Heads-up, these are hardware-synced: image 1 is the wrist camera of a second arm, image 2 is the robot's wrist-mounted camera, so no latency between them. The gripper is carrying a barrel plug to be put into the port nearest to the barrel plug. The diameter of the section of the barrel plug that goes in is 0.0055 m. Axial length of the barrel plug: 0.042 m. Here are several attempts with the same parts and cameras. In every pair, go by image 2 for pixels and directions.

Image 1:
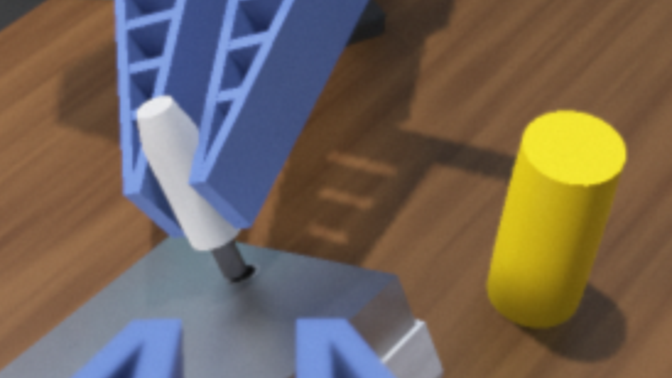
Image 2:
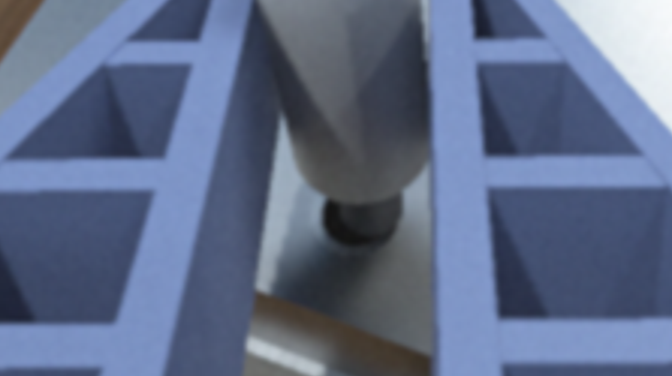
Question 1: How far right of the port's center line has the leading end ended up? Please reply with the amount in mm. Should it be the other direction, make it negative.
1.5
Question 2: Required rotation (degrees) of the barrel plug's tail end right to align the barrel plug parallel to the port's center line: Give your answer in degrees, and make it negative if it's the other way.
1
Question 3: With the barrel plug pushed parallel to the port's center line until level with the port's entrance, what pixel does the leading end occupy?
(373, 213)
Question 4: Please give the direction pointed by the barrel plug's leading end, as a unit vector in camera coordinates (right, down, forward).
[0.04, 0.68, 0.73]

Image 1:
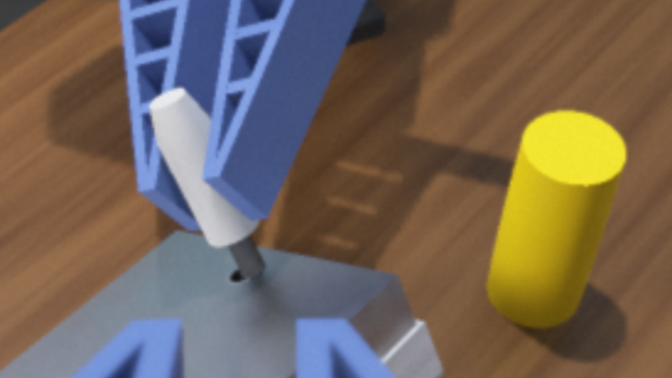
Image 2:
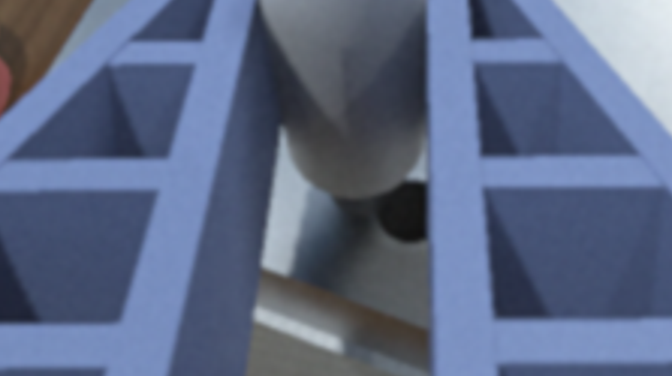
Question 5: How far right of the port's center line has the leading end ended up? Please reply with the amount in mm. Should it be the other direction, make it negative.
-4.1
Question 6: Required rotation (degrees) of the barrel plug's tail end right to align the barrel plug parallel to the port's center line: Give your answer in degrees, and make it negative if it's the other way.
-2
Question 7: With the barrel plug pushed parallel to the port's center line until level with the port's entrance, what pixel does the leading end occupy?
(361, 194)
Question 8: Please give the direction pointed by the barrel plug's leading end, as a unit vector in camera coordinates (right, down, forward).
[-0.01, 0.59, 0.81]

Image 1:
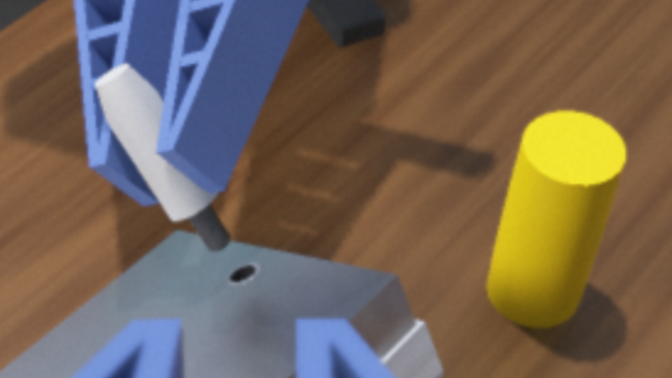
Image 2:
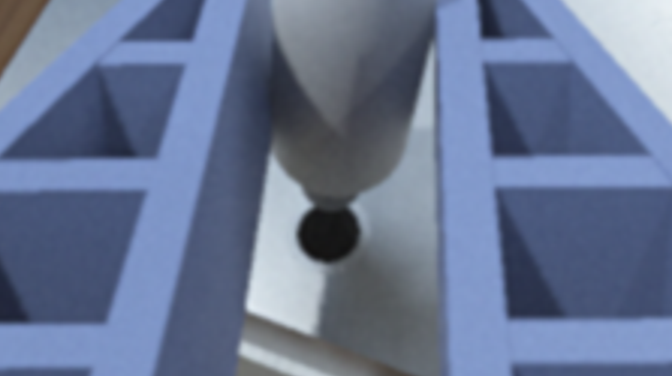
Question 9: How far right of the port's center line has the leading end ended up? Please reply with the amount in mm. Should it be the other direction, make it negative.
1.3
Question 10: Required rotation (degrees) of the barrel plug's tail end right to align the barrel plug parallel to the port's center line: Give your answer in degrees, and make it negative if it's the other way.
-9
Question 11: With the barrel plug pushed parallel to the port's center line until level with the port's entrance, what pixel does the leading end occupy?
(339, 219)
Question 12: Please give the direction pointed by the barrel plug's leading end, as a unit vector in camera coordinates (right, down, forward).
[-0.12, 0.57, 0.81]

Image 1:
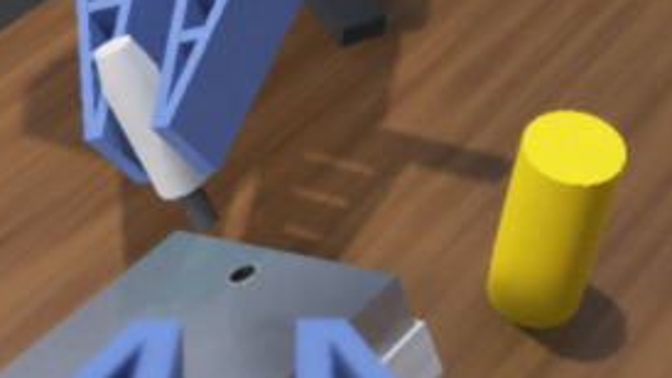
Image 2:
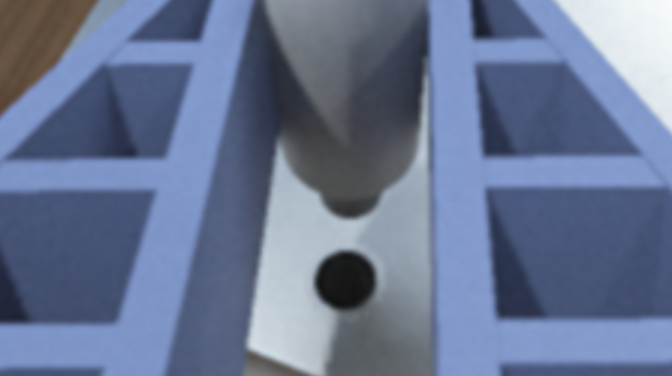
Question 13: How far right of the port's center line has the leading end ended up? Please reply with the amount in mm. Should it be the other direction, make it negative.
1.3
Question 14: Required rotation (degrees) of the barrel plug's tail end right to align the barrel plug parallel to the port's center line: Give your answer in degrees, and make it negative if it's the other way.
-2
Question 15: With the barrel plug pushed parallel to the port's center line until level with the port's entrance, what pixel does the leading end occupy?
(356, 256)
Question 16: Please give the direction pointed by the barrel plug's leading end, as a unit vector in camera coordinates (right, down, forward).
[-0.05, 0.61, 0.79]

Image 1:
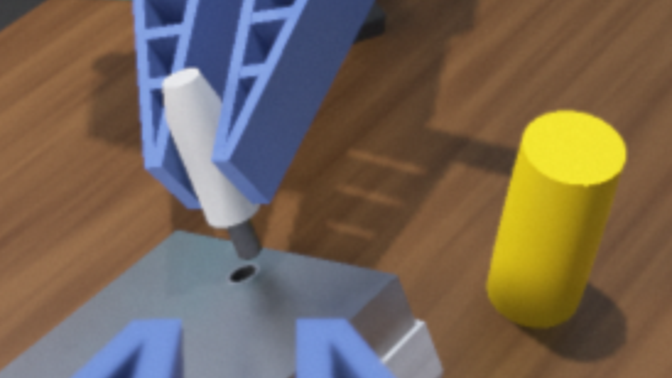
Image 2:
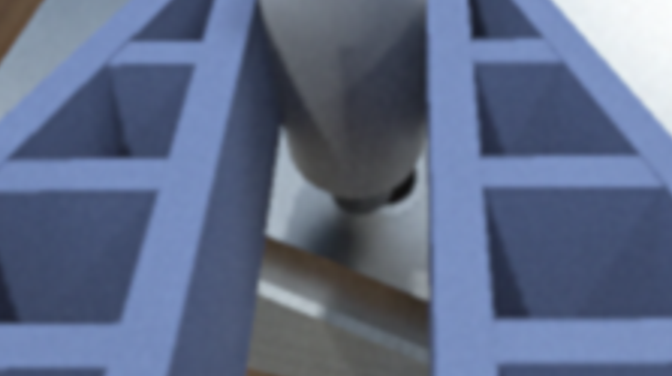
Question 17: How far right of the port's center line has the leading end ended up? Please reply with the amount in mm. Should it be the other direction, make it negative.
-2.0
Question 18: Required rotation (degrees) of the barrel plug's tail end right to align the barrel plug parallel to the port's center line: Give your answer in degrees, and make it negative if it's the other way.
3
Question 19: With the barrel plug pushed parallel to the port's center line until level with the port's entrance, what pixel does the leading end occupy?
(360, 203)
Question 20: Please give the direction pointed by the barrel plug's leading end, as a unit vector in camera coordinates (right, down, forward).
[-0.01, 0.59, 0.81]
